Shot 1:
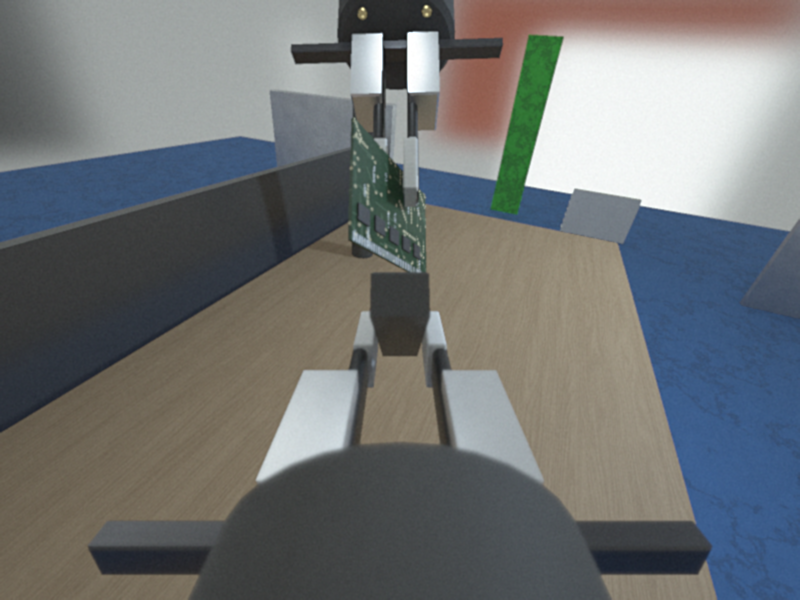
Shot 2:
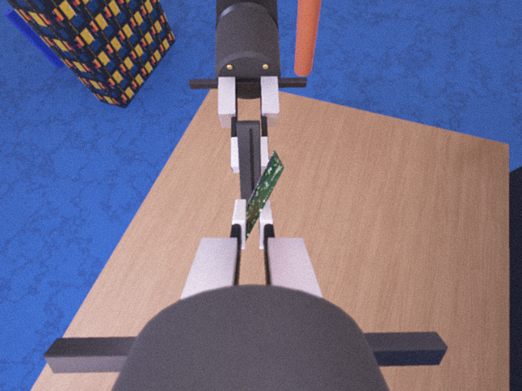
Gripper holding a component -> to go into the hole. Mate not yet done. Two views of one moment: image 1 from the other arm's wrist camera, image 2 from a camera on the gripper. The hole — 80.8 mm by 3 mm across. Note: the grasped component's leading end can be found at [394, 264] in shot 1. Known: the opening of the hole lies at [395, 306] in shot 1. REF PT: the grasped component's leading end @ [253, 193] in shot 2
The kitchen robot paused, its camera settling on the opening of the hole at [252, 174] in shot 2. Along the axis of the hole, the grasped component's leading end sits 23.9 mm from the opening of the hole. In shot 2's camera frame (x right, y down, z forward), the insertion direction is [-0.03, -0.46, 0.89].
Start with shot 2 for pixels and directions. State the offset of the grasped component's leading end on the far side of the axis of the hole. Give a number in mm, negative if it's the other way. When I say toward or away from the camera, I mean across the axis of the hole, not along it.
8.1
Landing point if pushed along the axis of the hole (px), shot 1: [394, 311]
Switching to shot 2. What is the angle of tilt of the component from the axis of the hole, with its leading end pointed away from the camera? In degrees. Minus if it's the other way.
7
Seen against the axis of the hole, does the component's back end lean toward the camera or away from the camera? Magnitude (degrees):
Toward, 7°
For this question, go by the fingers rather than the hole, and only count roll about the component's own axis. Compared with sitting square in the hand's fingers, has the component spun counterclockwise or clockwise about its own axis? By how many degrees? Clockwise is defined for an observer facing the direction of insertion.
Clockwise, 25°
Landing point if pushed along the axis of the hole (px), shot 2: [253, 182]
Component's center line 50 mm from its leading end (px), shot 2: [253, 221]
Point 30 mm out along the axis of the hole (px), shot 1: [395, 246]
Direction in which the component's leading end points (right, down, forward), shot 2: [-0.03, -0.35, 0.94]
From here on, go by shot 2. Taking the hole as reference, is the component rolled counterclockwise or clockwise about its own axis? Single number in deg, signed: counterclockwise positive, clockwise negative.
-26
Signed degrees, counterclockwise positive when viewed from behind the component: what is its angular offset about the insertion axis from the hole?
-26
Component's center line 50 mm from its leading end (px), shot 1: [395, 172]
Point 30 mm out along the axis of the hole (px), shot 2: [252, 188]
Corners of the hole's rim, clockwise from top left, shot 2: [249, 129], [252, 128], [255, 211], [252, 211]
